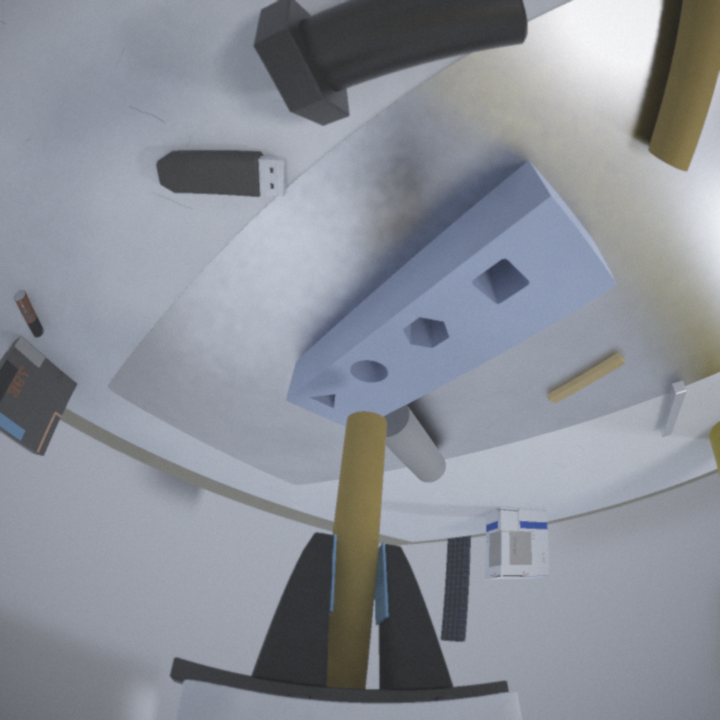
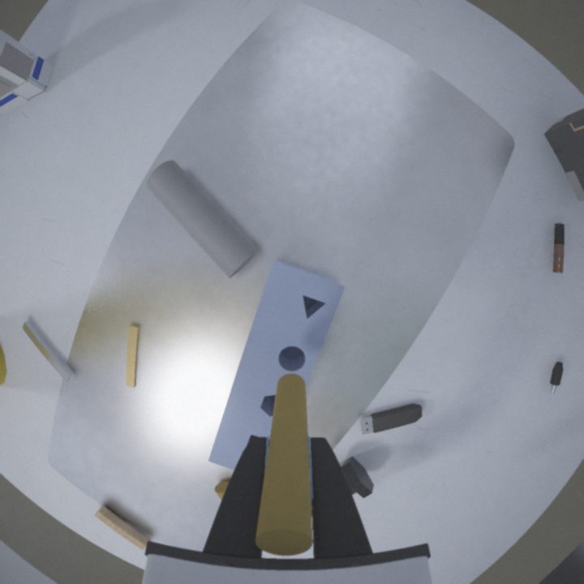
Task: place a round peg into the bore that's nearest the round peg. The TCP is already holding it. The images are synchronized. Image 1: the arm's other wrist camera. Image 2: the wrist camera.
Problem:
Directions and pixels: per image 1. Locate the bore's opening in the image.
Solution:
[369, 371]
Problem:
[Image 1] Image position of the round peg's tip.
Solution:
[366, 421]
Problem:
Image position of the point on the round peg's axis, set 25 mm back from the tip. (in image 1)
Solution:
[360, 482]
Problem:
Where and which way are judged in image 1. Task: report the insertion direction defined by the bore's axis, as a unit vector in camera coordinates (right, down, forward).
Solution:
[0.12, -0.79, 0.61]
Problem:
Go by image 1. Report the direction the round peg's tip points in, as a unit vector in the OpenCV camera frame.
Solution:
[0.09, -0.76, 0.64]
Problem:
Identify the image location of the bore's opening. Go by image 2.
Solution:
[291, 358]
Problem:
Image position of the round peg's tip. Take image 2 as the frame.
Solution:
[291, 386]
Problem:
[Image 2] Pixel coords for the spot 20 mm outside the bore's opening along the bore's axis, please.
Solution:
[291, 371]
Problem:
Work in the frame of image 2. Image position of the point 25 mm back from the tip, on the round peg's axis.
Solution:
[290, 411]
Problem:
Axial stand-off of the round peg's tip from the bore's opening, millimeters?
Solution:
27.1 mm
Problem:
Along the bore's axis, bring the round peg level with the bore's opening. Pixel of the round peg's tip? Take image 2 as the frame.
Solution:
[291, 367]
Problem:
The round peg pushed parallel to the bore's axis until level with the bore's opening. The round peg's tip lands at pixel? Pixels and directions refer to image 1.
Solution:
[373, 364]
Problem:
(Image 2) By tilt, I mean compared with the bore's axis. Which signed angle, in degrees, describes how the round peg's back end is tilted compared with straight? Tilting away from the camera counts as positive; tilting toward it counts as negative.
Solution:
+3°
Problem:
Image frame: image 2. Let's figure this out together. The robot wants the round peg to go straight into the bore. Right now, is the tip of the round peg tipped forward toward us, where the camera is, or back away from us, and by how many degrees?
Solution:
Forward toward us, 3 degrees.
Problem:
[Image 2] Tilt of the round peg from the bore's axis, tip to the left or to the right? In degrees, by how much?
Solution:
1 deg right
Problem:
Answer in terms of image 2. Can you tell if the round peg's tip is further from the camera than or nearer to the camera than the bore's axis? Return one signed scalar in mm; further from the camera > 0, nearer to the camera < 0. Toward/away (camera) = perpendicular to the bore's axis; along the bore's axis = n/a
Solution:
5.7
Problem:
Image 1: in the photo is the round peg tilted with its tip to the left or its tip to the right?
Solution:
left
